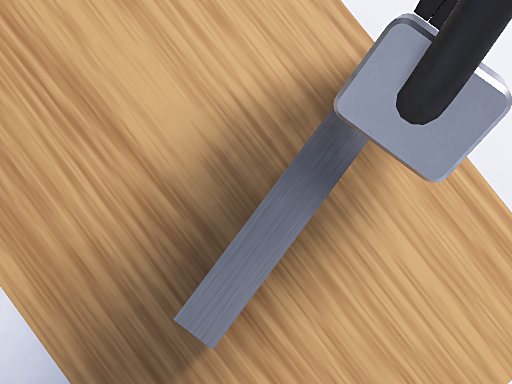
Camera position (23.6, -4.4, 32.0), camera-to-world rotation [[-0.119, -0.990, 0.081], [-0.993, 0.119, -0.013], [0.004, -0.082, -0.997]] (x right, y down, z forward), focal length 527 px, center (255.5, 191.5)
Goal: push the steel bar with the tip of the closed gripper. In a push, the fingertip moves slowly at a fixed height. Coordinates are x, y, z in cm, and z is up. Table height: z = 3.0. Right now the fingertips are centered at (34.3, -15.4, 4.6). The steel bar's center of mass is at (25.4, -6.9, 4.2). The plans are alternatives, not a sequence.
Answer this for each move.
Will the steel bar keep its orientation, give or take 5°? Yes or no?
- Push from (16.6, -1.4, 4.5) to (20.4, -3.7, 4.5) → Yes
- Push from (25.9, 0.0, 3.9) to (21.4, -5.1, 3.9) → No
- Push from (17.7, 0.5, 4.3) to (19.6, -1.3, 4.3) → Yes
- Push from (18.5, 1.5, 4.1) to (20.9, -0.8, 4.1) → Yes
